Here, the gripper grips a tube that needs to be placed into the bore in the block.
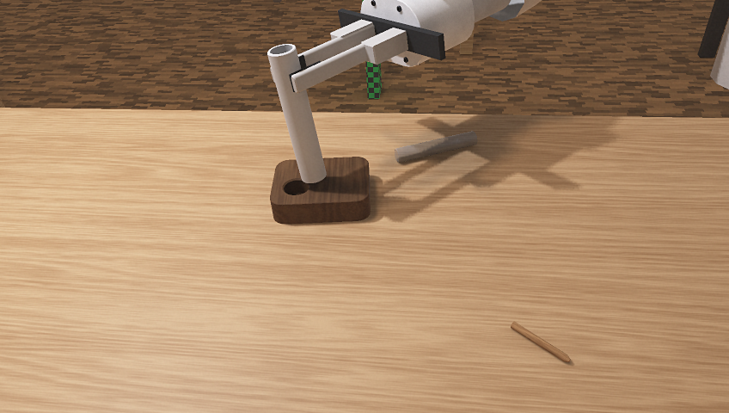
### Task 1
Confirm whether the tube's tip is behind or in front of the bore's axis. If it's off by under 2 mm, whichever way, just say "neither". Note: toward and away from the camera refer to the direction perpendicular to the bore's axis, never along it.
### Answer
neither
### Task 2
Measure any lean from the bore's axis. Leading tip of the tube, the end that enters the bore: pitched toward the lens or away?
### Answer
Toward the lens
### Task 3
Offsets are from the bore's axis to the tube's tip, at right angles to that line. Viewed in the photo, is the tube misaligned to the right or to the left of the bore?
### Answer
Right
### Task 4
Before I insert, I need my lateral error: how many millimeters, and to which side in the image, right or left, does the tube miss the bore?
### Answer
17 mm, right
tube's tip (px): (313, 176)
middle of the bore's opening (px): (296, 186)
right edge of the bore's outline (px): (309, 184)
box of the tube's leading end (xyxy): [301, 169, 326, 183]
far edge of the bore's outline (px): (295, 179)
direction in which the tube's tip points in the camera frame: [0.16, 0.80, 0.58]
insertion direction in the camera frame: [0.05, 0.78, 0.63]
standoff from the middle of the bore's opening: 9 mm
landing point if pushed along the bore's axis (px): (314, 183)
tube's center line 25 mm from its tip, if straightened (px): (310, 152)
